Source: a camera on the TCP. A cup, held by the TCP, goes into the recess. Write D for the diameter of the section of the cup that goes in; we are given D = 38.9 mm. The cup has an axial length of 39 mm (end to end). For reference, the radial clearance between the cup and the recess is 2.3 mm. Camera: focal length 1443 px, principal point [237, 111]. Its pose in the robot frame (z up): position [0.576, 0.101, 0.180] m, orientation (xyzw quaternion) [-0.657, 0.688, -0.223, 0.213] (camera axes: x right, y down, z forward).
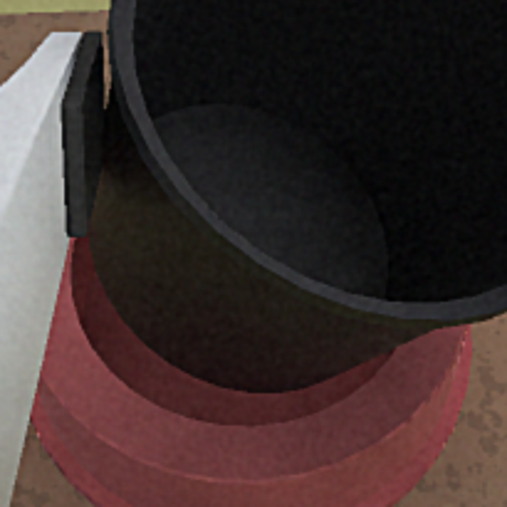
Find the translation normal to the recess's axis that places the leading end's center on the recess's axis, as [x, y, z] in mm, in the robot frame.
[1.0, 0.0, 0.0]
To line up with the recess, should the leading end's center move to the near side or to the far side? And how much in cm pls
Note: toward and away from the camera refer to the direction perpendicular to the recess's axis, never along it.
far side, 0.10 cm
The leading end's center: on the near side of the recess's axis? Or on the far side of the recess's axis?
near side
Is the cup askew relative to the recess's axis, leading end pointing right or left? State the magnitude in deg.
left, 19°
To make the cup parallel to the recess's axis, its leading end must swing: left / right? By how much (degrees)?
right, 19°
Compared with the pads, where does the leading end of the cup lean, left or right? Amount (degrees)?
left, 19°
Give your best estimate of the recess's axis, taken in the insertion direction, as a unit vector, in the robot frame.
[0.00, 0.00, -1.00]
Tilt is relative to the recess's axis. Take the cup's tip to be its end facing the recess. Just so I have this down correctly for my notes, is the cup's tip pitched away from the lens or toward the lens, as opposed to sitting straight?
Away
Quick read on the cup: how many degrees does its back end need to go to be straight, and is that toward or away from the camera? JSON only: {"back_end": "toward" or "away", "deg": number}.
{"back_end": "away", "deg": 3}
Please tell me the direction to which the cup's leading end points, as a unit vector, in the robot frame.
[0.07, 0.33, -0.94]
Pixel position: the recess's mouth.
[244, 263]
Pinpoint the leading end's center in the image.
[244, 239]
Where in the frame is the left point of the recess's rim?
[70, 262]
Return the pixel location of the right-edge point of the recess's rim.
[417, 264]
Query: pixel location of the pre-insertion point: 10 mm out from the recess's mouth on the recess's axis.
[244, 221]
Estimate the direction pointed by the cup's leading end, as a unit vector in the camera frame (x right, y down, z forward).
[-0.33, 0.51, 0.79]
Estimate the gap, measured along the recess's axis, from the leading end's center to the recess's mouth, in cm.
0.75 cm
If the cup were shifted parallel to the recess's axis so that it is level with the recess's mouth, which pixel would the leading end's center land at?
[244, 270]
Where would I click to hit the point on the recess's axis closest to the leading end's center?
[244, 232]
